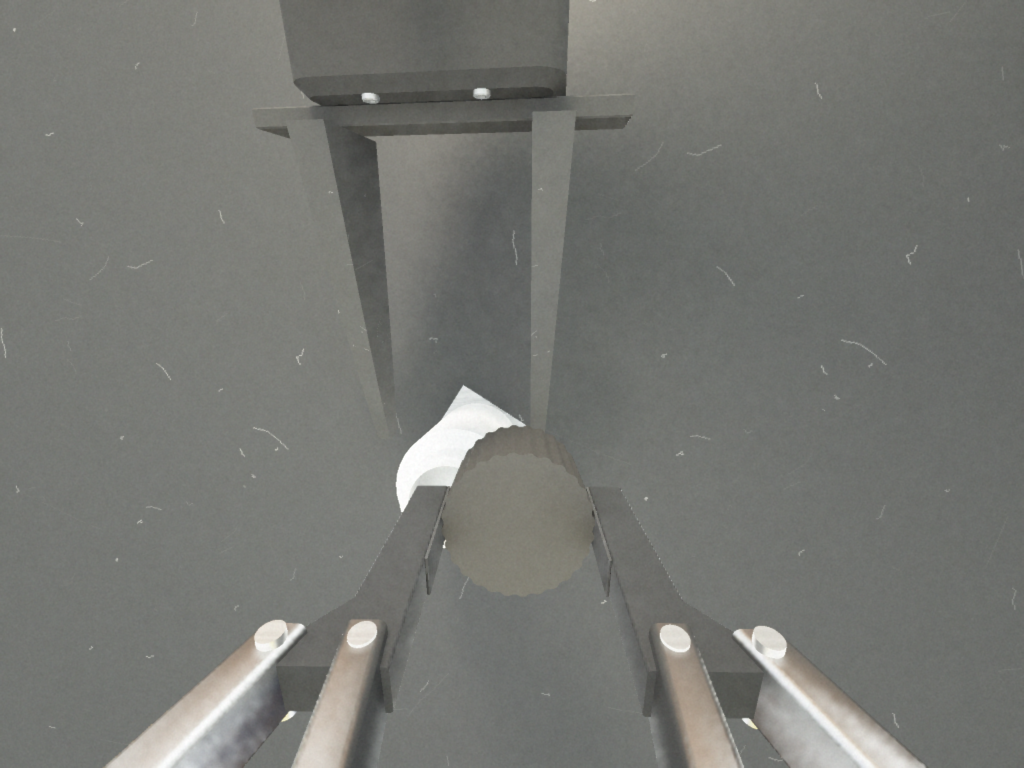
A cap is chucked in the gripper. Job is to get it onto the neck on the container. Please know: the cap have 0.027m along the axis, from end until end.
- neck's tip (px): (446, 503)
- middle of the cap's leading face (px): (518, 483)
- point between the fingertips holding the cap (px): (518, 501)
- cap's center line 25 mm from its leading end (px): (517, 522)
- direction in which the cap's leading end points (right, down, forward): [0.02, -0.15, 0.99]
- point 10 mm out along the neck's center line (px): (440, 516)
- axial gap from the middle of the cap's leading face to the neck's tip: 4.3 mm
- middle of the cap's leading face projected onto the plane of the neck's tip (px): (518, 479)
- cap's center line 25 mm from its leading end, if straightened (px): (516, 516)

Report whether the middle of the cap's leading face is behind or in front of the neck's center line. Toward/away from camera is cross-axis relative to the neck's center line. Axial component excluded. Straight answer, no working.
in front

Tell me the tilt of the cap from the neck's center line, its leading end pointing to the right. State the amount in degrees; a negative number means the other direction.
-2

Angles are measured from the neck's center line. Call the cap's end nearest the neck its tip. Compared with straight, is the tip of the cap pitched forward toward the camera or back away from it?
The tip is pitched forward toward the camera.
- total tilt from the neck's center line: 4°
